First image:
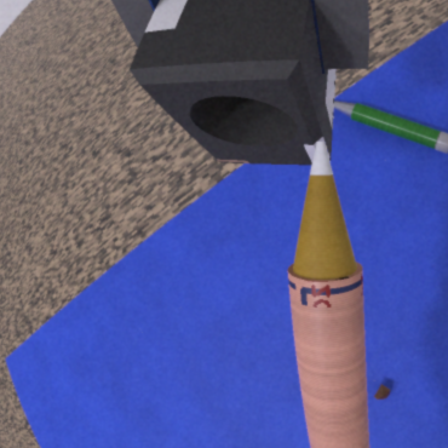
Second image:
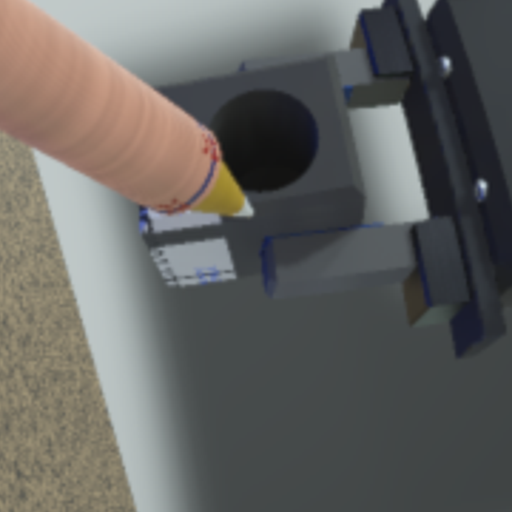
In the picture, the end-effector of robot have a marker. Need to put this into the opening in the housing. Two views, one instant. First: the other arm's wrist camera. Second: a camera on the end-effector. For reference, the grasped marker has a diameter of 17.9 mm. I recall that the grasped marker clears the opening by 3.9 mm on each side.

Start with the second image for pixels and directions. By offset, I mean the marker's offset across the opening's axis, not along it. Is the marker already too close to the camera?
Yes

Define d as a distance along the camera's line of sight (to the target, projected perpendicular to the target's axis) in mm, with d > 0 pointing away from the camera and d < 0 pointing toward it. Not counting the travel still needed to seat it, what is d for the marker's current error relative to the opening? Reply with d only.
-17.5

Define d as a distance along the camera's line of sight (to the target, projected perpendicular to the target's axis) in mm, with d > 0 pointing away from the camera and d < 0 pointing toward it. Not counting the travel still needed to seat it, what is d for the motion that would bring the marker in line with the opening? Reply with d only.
17.5

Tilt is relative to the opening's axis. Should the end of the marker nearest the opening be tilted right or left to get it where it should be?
left

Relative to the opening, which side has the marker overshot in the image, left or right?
Left

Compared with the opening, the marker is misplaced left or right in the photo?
Left

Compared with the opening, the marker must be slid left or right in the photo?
Right
